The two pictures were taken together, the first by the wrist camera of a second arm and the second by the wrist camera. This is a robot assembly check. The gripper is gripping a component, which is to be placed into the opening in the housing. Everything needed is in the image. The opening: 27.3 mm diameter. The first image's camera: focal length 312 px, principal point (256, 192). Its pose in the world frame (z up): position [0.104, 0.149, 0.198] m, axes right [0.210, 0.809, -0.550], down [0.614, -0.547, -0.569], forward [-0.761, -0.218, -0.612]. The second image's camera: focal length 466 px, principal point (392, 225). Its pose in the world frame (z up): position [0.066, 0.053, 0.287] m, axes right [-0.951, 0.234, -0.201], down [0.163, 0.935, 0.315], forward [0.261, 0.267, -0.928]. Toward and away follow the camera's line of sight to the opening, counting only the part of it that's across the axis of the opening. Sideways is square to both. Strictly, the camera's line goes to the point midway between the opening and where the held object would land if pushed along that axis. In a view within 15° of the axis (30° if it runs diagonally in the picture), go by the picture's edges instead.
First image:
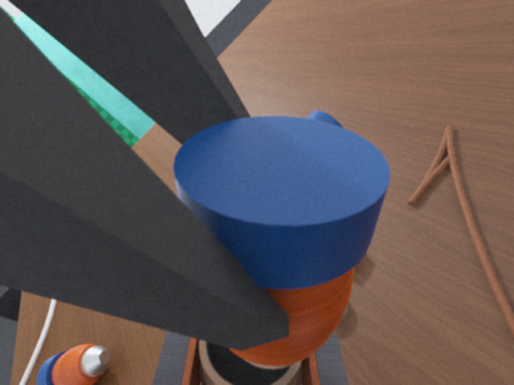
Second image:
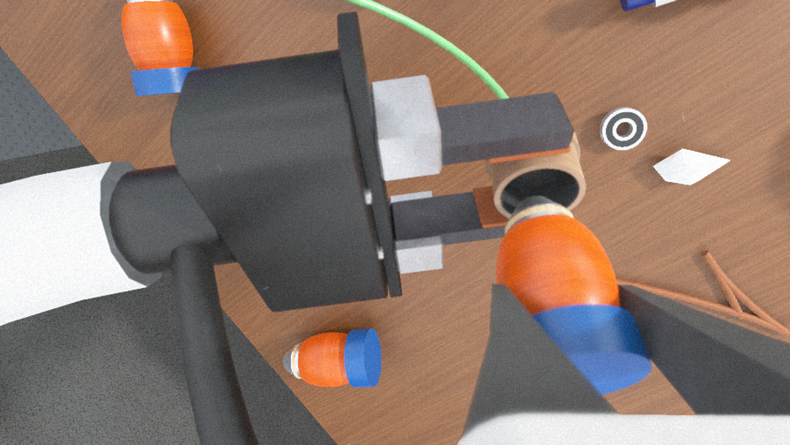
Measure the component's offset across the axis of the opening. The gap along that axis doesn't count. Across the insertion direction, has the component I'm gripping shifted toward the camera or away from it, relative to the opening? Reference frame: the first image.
It has shifted toward the camera.

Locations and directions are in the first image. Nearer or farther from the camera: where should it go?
farther

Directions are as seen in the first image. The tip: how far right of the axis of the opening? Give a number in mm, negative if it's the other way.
5.6

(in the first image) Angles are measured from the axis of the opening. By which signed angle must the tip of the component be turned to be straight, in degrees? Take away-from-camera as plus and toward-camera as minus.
+3.0°

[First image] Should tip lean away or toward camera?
away

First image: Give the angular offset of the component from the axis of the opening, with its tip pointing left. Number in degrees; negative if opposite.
-0.8

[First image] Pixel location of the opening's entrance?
(251, 338)

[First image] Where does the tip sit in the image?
(269, 343)

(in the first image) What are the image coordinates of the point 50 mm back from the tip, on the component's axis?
(276, 220)

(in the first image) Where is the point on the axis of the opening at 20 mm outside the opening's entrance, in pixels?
(252, 303)

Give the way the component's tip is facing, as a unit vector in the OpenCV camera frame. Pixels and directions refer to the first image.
[-0.01, 0.81, 0.58]

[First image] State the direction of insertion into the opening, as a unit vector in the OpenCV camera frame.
[-0.02, 0.78, 0.63]

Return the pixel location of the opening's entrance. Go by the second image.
(539, 195)

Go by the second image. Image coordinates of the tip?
(532, 205)

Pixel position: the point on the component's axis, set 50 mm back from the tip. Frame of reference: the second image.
(566, 328)

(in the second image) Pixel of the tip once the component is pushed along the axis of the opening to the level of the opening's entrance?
(532, 205)

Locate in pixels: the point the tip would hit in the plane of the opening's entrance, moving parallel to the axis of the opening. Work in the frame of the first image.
(269, 343)
